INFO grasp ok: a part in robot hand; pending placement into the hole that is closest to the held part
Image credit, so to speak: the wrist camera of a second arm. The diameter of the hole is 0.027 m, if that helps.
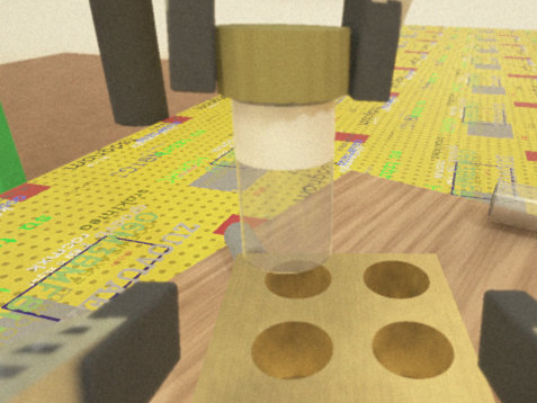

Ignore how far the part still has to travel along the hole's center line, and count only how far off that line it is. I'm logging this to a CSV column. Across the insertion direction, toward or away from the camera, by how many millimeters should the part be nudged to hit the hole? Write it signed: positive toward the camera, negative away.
1.0
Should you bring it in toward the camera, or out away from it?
In toward the camera
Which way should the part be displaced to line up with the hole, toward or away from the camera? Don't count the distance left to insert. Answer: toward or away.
toward
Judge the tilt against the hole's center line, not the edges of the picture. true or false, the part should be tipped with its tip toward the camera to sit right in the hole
false
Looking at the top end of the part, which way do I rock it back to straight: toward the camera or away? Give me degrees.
Toward the camera, 3°
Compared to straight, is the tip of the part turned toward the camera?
Yes
